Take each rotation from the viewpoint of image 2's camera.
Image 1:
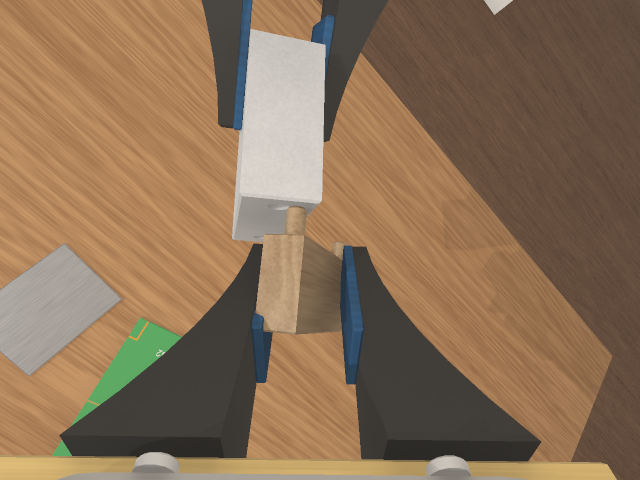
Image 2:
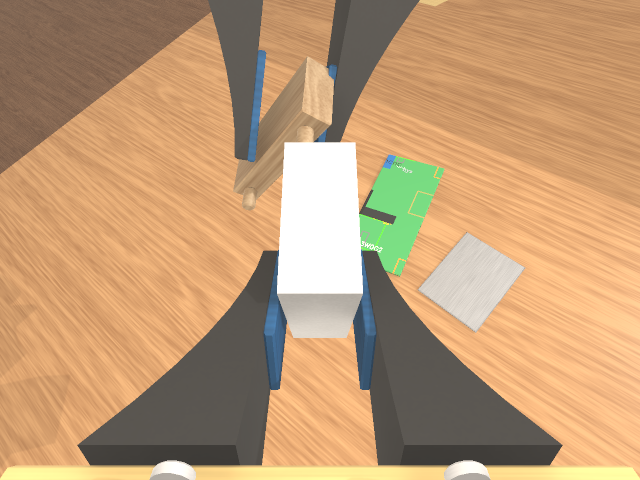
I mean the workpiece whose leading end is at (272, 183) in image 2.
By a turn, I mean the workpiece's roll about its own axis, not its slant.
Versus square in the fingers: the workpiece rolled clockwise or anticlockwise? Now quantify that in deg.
Clockwise, 20 degrees
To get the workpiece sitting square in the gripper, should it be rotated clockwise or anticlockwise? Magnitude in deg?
Anticlockwise, 20 degrees
